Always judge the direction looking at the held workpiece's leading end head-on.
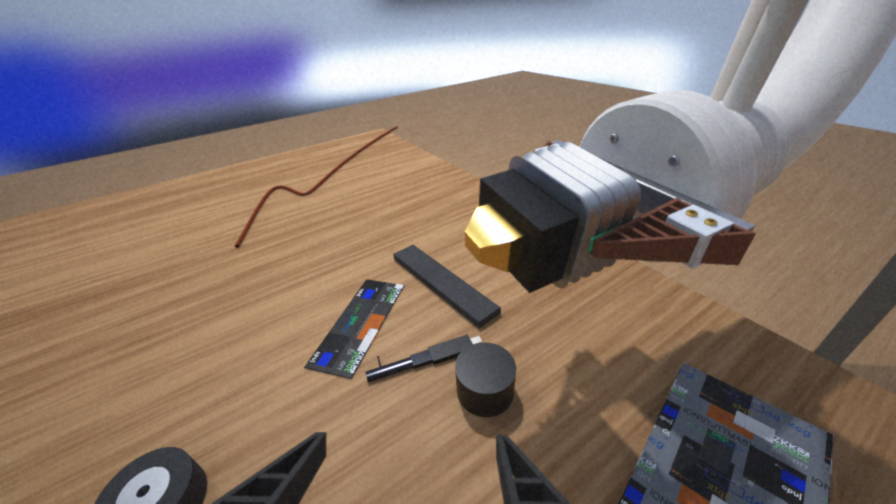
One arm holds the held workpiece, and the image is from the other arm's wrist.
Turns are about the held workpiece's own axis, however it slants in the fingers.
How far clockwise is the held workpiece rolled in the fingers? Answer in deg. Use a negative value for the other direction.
5
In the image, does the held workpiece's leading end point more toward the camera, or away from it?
toward
